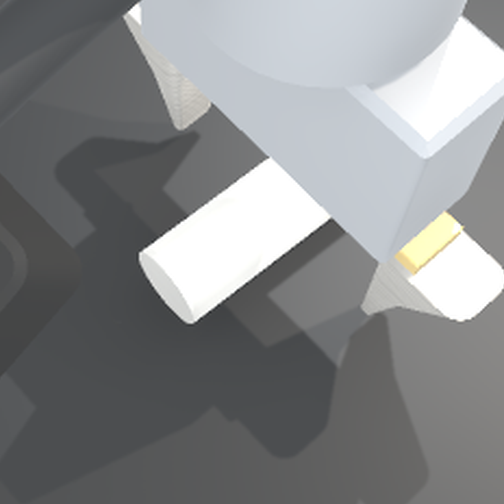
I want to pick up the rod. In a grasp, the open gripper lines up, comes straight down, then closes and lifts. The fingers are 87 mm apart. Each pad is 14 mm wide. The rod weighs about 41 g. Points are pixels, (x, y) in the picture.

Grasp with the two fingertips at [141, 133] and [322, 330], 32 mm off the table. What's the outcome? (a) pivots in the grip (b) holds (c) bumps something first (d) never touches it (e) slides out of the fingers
d
